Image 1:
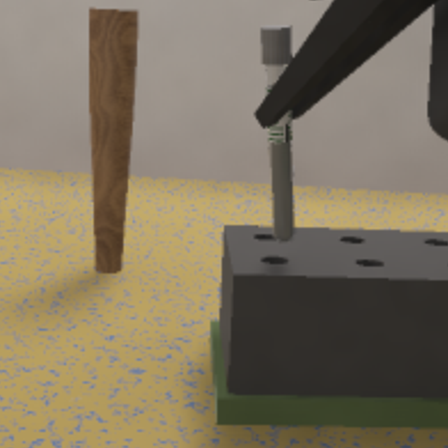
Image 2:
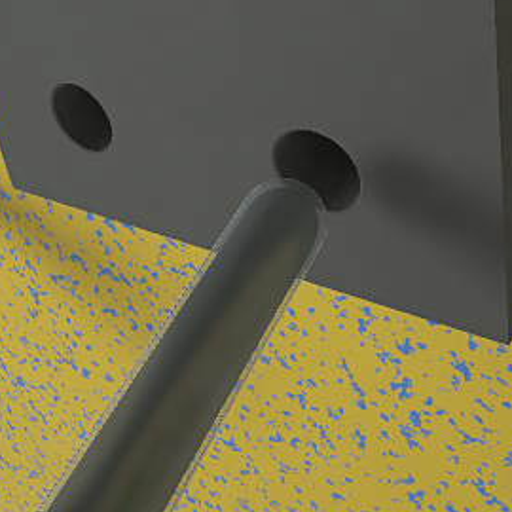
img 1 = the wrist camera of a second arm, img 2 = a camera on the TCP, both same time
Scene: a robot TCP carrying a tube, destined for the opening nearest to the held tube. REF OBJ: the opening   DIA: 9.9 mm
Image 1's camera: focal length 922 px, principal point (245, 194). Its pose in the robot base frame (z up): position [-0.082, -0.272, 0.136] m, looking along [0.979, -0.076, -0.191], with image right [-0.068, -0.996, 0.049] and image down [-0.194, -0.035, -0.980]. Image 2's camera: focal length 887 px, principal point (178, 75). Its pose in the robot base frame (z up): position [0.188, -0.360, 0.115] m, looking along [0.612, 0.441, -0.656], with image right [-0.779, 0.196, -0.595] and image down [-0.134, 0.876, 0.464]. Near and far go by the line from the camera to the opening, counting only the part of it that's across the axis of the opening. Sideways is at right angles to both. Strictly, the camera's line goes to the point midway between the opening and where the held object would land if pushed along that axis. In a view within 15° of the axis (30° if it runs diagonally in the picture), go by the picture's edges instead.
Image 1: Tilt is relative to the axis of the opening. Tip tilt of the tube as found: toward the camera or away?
As found, the tip is tilted 6° away from the camera.

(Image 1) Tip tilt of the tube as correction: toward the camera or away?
As correction, the tip should be tilted 6° toward the camera.

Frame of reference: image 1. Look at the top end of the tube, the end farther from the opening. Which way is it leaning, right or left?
Left

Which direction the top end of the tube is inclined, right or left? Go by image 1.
It is inclined to the left.

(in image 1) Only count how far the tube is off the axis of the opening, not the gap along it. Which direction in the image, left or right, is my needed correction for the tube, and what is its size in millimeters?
Left, 3 mm

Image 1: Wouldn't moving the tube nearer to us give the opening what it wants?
No

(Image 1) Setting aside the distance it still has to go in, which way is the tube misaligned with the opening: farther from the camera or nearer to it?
Nearer

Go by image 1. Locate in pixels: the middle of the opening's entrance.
(274, 260)

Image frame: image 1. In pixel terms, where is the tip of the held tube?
(284, 243)

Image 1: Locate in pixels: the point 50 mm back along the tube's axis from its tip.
(278, 101)

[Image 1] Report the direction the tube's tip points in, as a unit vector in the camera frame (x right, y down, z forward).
[0.05, 0.96, 0.29]

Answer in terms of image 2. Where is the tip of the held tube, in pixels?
(300, 193)

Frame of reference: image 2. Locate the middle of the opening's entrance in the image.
(315, 172)

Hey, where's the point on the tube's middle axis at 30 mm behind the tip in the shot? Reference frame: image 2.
(133, 465)

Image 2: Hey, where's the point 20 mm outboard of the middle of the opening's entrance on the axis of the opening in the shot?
(203, 294)

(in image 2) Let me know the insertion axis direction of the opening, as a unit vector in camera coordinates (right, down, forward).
[0.60, -0.46, 0.66]

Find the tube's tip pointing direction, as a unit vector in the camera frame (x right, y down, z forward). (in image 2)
[0.49, -0.57, 0.66]

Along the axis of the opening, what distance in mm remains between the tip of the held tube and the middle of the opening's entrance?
7 mm

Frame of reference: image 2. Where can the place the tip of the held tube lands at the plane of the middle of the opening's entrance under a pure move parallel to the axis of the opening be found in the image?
(335, 155)

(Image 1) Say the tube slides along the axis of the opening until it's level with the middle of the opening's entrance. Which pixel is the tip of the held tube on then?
(283, 262)

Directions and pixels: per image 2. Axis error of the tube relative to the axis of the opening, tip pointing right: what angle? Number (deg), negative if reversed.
-8

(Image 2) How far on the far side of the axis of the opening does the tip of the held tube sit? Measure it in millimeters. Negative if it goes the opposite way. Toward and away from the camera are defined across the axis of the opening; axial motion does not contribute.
-4
